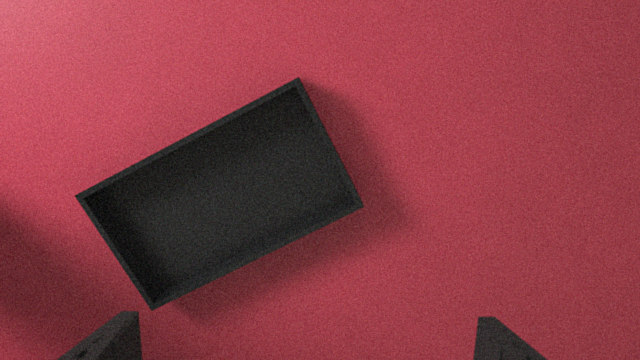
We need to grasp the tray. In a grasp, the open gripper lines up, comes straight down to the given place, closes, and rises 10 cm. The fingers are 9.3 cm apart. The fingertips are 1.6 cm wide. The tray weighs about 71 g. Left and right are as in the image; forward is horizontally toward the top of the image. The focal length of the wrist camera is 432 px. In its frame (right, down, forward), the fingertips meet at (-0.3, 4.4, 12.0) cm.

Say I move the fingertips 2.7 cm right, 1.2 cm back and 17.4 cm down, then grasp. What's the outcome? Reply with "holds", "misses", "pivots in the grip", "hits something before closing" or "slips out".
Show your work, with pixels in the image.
Open fingertips: (283, 202) and (420, 205)
Their height above the table: 0.9 cm
Way in: clear.
The fingers overlap it by 1.1 cm from their tips.
Width at the pads: 1.9 cm
Once gripped, the pads press on it about 20° from head-on.
Weight: about 71 g
Center of mass: (224, 195), 8.5 cm horizontally from the middle of where it's gripped
The pads can hold that.
Answer: holds

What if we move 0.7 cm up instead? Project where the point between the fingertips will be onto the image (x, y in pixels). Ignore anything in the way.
(308, 355)

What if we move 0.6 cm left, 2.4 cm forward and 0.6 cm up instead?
(284, 267)

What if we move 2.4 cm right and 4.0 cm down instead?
(374, 274)

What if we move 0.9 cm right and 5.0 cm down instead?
(332, 263)

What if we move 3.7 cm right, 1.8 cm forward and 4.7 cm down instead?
(408, 223)

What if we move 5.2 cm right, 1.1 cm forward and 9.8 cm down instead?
(415, 202)
